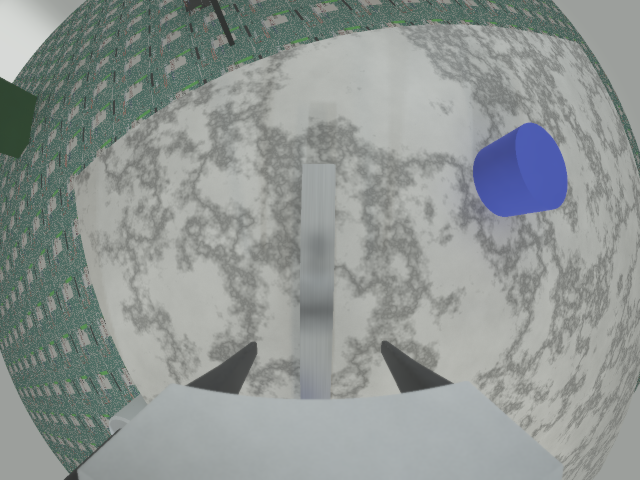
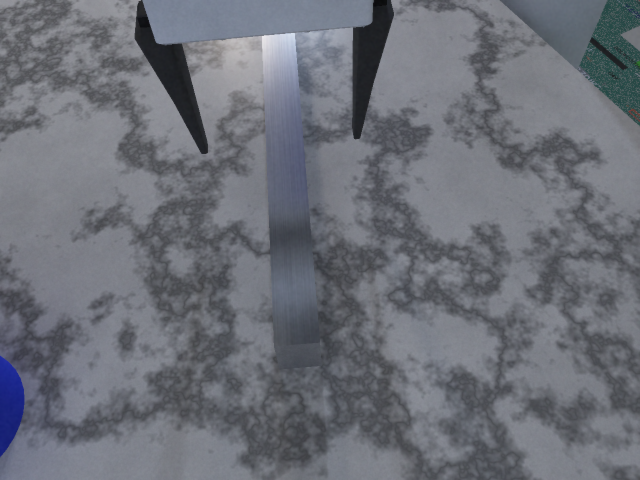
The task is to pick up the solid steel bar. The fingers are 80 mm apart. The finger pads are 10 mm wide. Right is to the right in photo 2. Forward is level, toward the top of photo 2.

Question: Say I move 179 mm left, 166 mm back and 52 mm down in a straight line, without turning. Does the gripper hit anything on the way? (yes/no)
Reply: yes
